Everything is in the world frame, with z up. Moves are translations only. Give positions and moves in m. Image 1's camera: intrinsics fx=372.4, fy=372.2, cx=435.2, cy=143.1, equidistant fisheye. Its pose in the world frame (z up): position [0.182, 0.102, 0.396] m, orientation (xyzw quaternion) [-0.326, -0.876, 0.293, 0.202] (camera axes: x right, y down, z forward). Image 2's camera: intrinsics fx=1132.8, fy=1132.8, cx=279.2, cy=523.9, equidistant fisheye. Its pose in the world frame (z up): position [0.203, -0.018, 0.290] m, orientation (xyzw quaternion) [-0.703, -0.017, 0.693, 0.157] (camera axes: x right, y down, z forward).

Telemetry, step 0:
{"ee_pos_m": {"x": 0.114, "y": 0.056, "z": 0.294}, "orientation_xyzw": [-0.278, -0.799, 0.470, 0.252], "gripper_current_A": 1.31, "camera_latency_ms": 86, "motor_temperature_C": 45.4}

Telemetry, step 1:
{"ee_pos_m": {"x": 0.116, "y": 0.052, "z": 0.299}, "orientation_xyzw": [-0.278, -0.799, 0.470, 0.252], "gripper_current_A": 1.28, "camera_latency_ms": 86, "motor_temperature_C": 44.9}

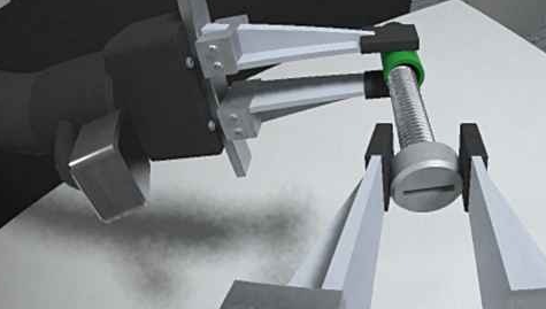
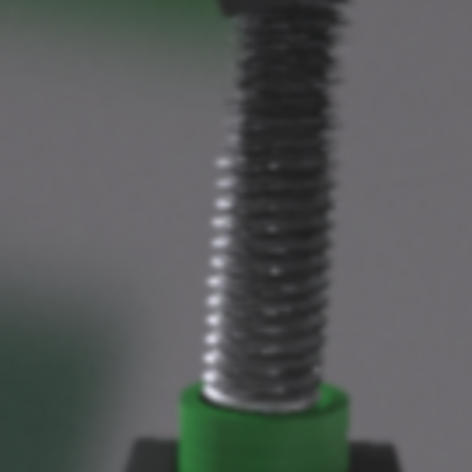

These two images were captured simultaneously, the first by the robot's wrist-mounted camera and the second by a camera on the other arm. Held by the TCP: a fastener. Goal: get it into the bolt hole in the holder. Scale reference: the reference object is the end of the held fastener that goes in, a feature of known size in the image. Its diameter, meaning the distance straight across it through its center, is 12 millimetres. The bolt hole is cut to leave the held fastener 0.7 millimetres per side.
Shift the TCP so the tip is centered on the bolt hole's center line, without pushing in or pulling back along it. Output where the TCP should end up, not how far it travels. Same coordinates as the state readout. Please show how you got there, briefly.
Now at {"x": 0.116, "y": 0.052, "z": 0.299}
Move by {"x": -0.001, "y": 0.001, "z": 0.000}
x: 0.116 - 0.001 = 0.115
y: 0.052 + 0.001 = 0.053
z: 0.299 + 0.000 = 0.299
Final answer: {"x": 0.115, "y": 0.053, "z": 0.299}

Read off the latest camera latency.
86 ms

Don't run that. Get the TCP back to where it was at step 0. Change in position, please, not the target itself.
{"x": -0.002, "y": 0.004, "z": -0.005}
